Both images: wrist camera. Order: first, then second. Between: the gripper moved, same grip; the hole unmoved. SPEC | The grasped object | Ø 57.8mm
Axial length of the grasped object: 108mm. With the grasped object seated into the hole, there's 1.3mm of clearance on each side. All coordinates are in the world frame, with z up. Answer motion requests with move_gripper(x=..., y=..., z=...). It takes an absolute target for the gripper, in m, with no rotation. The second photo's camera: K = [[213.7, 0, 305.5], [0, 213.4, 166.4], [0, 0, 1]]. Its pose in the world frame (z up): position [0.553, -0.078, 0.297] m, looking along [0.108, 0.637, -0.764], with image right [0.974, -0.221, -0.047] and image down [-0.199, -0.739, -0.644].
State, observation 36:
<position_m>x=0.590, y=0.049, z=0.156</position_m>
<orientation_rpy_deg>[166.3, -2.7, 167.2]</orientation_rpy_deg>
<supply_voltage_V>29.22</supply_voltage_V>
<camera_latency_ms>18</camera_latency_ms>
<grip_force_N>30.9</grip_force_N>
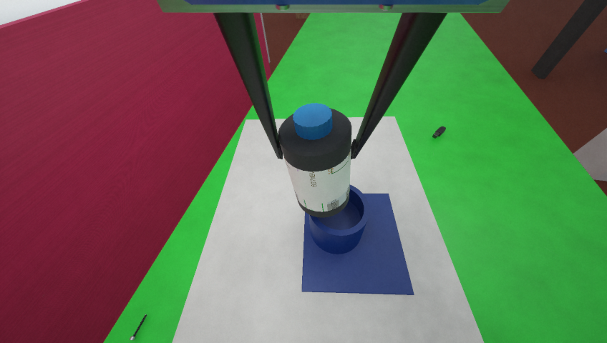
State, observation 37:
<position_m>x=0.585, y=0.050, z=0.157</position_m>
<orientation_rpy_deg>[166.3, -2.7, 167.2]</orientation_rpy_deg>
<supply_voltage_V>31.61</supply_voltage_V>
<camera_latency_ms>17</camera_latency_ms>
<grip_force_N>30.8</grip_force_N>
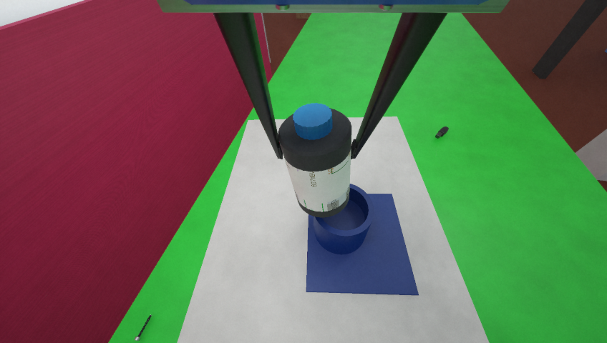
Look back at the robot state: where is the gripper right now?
x=0.585, y=0.050, z=0.157
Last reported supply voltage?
31.61 V
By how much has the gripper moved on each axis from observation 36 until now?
x=-0.005, y=0.001, z=0.001
